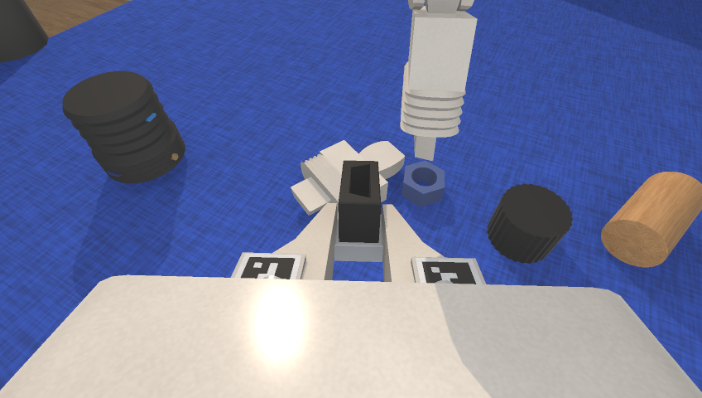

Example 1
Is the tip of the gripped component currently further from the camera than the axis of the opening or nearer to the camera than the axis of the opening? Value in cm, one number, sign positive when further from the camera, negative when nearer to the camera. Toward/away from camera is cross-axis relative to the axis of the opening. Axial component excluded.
2.53

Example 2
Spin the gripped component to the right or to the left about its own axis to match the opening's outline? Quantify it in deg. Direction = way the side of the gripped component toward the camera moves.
6° right

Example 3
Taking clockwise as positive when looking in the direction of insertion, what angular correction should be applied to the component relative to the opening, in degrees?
-6°

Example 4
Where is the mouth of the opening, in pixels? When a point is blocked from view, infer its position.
(360, 179)

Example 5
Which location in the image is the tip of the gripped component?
(422, 148)

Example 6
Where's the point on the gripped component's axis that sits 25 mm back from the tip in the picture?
(430, 85)

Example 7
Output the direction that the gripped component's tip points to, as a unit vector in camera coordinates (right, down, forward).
[-0.01, 0.84, 0.54]

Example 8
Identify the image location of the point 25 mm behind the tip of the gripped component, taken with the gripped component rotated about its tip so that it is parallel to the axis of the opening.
(430, 85)

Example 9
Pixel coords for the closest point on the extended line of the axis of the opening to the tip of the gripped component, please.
(360, 173)

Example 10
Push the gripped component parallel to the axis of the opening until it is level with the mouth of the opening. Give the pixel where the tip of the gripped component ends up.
(421, 153)
